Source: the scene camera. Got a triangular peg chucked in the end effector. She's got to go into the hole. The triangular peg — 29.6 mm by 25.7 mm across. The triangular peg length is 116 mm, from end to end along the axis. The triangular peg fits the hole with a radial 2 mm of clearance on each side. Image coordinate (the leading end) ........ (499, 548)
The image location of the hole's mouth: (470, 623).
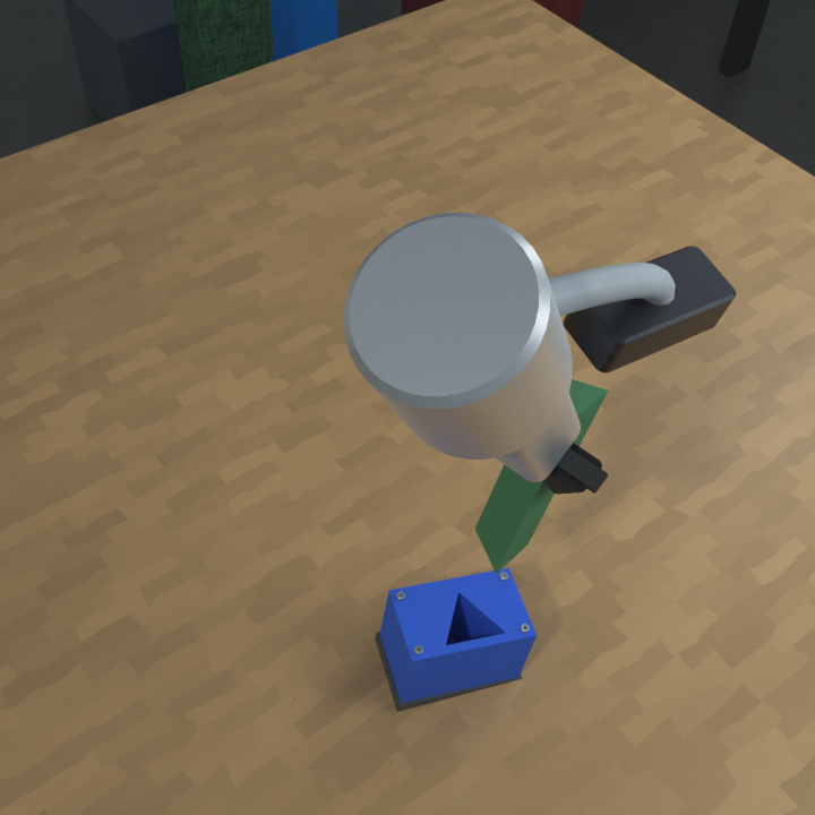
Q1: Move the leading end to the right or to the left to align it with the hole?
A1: left

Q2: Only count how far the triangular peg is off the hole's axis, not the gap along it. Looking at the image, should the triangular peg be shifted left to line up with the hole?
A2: Yes

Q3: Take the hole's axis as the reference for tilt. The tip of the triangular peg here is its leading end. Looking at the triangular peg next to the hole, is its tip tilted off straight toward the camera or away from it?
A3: Its tip is tilted off toward the camera.

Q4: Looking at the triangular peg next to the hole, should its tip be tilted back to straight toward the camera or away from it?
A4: Its tip should be tilted back away from the camera.

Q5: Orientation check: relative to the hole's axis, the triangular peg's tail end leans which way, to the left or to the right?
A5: right

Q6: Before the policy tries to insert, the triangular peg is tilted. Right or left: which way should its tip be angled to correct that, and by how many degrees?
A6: Right, 5.1 degrees

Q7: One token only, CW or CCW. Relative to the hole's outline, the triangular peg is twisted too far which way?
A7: CCW

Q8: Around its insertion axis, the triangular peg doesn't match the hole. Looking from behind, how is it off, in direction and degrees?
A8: Counter-clockwise by 32.6°

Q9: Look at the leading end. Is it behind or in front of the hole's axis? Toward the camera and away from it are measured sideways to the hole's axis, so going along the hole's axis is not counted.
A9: behind
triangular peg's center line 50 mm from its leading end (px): (529, 487)
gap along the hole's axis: 0.0682 m
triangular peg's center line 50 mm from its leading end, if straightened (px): (519, 490)
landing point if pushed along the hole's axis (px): (476, 616)
